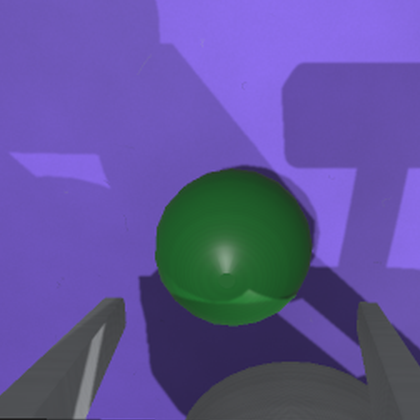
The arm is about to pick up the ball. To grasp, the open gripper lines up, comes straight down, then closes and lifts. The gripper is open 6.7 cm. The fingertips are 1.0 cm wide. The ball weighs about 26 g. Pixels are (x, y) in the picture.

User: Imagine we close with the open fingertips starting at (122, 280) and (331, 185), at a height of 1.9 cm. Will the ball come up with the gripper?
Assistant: Yes.
